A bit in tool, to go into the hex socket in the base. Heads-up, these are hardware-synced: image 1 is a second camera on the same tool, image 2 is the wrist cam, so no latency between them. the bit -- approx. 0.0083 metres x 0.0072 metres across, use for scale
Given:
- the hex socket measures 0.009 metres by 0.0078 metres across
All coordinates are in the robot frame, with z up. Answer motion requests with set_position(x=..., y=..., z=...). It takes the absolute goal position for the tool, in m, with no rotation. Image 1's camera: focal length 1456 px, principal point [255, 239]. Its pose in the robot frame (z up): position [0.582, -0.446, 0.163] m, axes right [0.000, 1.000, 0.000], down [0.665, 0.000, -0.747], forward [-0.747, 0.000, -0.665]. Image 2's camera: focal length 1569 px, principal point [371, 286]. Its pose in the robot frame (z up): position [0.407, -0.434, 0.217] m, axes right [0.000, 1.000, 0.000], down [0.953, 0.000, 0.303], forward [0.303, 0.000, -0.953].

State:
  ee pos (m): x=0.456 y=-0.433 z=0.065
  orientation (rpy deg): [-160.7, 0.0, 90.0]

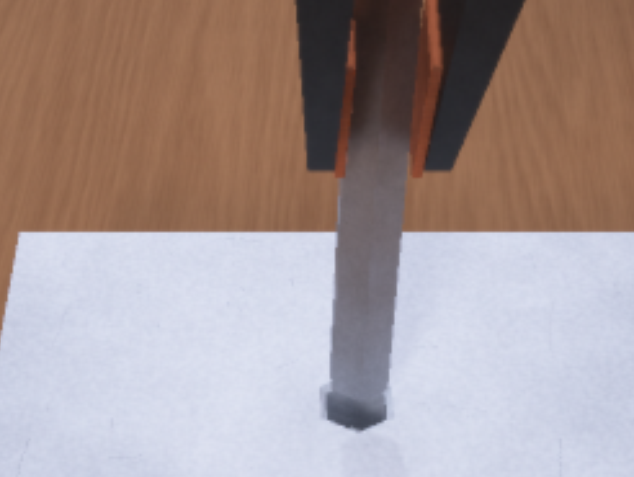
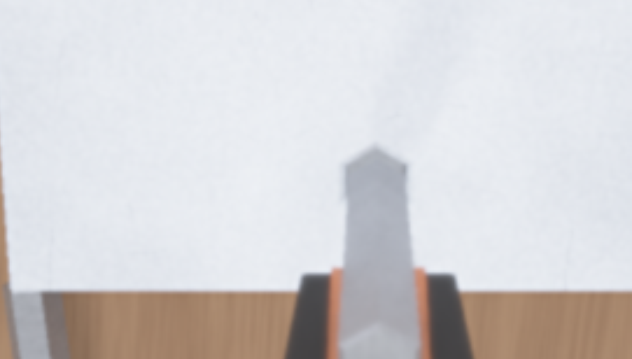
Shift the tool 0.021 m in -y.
set_position(x=0.456, y=-0.454, z=0.065)
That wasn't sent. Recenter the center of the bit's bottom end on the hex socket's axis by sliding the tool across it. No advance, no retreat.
set_position(x=0.456, y=-0.433, z=0.065)
